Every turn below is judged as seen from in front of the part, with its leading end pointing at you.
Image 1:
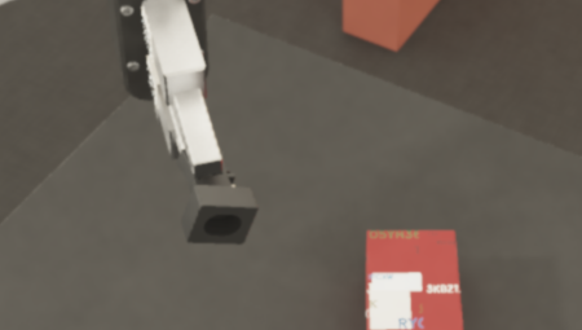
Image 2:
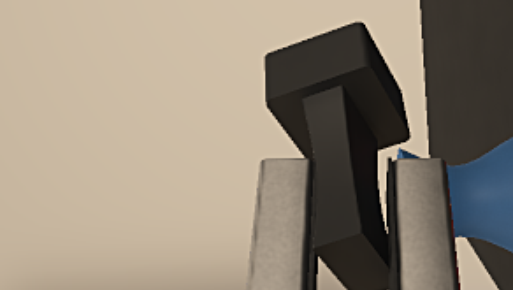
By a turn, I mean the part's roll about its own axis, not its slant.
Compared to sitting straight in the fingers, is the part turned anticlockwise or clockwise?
Clockwise

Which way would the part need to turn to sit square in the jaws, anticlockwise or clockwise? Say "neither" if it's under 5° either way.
Anticlockwise
